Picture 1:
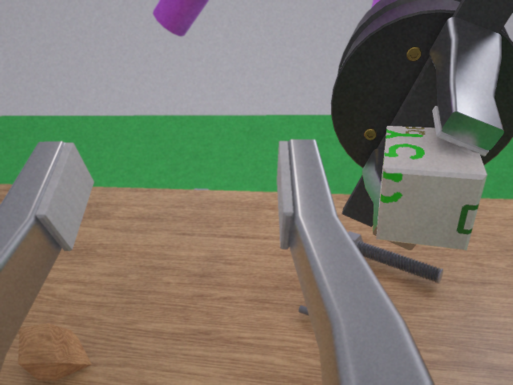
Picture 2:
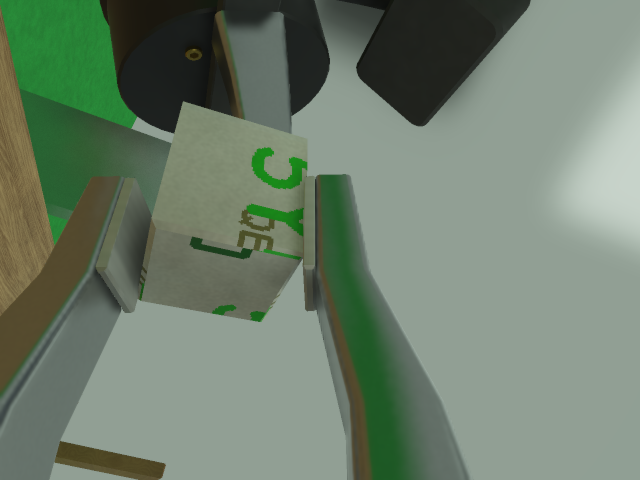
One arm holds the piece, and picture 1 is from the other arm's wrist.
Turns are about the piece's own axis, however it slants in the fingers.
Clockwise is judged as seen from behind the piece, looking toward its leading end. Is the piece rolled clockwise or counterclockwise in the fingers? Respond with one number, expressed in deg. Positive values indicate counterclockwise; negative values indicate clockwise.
-22

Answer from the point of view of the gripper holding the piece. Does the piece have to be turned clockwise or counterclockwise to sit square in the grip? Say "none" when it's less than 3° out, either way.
Counterclockwise
